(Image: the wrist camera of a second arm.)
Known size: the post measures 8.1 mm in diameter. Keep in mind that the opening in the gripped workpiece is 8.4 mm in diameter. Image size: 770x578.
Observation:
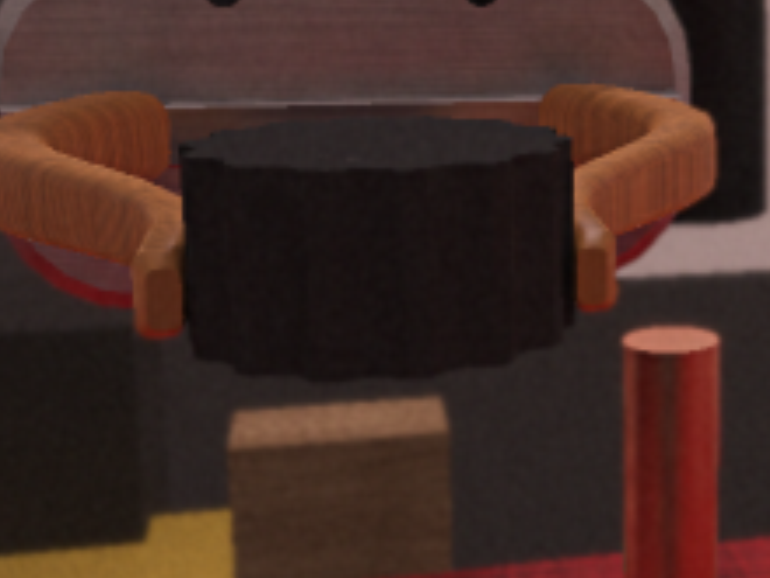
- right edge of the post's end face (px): (718, 337)

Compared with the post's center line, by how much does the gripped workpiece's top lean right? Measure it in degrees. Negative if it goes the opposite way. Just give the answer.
0
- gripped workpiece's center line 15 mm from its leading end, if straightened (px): (382, 155)
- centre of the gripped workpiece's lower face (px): (387, 329)

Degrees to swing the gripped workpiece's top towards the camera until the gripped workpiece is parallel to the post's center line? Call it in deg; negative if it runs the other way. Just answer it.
0

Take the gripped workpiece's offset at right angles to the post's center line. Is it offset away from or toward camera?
Away

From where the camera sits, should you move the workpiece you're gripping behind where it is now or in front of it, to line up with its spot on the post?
In front
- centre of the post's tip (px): (671, 339)
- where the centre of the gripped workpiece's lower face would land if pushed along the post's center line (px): (387, 332)
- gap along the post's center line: 0 mm
